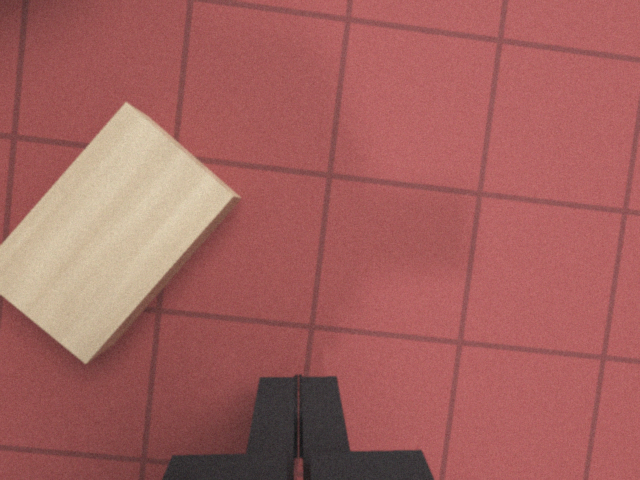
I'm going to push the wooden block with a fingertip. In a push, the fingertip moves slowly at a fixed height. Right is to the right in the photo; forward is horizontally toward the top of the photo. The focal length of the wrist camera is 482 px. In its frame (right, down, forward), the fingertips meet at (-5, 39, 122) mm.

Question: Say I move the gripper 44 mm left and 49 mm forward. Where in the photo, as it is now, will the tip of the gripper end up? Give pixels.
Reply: (116, 201)

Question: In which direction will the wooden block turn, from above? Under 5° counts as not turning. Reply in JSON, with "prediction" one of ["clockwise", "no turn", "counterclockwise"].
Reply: {"prediction": "counterclockwise"}
